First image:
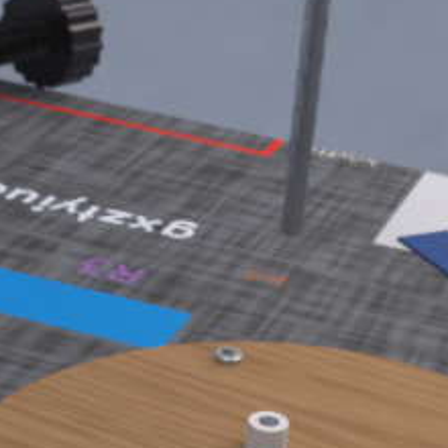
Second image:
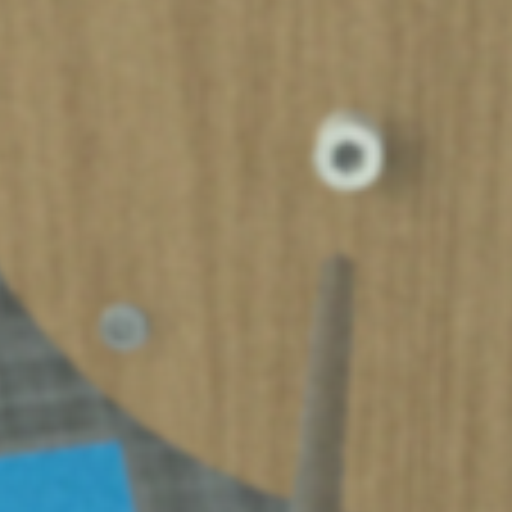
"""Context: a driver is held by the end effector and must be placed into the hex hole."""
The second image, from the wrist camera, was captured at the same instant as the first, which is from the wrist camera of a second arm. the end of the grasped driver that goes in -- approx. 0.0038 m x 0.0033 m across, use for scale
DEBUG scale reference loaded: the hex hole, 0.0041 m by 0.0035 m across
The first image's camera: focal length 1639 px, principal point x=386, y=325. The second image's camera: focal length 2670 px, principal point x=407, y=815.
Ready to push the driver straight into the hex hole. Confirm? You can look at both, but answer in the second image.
Yes. It's lined up and straight, so slide it straight in.
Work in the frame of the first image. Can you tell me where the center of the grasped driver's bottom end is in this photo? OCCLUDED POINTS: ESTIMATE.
x=290, y=233
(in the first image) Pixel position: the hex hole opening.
x=268, y=421
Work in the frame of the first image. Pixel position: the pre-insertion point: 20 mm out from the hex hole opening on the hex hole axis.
x=280, y=316
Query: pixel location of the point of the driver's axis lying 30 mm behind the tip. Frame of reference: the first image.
x=311, y=54
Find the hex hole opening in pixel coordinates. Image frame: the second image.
x=348, y=157
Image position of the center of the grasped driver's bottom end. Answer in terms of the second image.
x=338, y=269
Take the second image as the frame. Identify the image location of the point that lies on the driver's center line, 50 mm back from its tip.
x=318, y=483
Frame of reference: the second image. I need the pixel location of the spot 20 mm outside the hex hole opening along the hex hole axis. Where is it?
x=342, y=218
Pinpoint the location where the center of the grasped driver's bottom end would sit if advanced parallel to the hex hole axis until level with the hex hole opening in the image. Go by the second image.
x=348, y=157
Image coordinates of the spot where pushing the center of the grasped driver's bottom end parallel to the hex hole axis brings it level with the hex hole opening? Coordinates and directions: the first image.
x=268, y=421
